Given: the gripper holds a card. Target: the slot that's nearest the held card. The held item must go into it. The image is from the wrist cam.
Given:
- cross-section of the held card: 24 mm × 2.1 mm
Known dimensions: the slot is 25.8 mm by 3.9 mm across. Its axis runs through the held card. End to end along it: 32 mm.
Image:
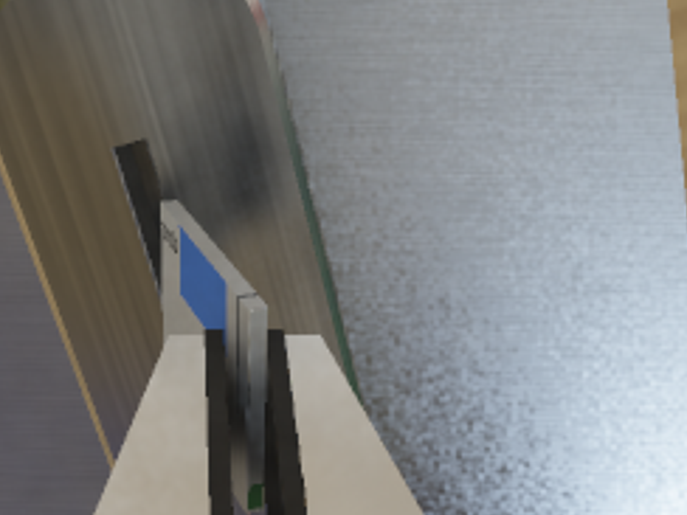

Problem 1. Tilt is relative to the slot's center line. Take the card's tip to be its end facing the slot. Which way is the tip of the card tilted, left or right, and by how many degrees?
Left, 17 degrees
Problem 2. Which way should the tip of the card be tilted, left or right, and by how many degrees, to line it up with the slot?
Right, 17 degrees
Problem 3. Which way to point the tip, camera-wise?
Toward the camera.
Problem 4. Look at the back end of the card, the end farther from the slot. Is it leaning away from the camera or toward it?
Toward it
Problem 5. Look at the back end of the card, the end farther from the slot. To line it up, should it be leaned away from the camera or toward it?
Away
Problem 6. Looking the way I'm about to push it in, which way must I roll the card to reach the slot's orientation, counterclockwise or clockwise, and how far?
Counterclockwise, 15°.
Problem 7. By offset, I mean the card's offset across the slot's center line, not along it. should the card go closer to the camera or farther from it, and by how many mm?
closer to the camera, 5.7 mm
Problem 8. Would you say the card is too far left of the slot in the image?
No
